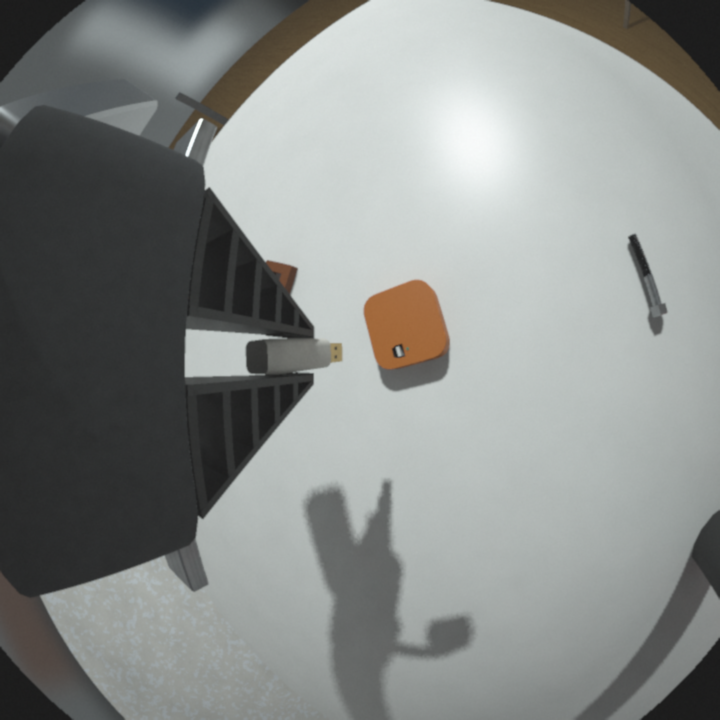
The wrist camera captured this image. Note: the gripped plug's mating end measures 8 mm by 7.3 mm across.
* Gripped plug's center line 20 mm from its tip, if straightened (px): [307, 351]

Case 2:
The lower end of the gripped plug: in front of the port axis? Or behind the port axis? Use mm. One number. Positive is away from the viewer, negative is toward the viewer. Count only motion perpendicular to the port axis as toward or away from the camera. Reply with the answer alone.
3.1

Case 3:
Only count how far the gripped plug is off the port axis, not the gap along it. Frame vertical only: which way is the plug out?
Toward the bottom

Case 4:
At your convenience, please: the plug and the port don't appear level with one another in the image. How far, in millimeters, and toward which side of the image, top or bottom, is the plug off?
Toward the bottom, 1.4 mm
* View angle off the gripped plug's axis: 31°
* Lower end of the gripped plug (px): [335, 352]

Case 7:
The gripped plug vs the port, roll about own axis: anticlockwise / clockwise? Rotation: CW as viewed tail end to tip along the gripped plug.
Clockwise

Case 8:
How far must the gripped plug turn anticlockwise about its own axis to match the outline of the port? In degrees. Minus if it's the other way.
16
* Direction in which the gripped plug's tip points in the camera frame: [0.46, -0.07, 0.89]
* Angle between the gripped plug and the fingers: 4°
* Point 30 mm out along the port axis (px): [380, 350]
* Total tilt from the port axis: 3°
